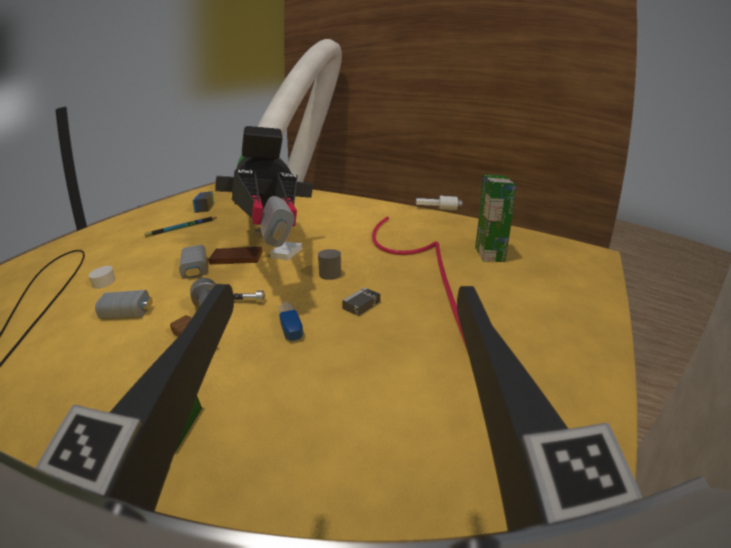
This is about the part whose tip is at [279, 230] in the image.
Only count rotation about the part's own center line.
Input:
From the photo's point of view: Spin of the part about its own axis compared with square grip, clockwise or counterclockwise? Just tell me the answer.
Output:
Clockwise
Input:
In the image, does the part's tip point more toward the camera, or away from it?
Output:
Toward
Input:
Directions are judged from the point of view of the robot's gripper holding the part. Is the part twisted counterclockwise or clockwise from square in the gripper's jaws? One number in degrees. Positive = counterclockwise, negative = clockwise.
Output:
18.9
